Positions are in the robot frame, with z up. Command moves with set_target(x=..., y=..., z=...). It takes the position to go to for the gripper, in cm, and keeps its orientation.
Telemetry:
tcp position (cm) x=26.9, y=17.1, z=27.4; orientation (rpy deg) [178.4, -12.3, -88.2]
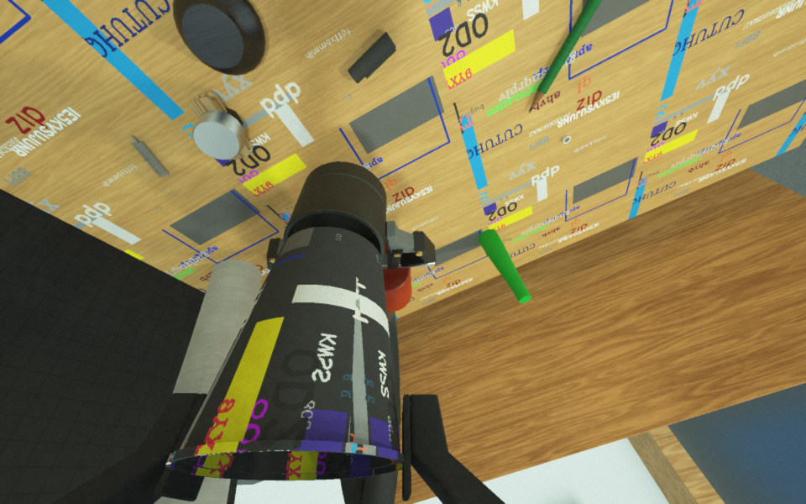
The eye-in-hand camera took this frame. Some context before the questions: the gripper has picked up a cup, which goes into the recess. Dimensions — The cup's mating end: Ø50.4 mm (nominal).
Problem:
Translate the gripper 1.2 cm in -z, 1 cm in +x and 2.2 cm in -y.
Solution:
set_target(x=27.9, y=14.9, z=26.2)
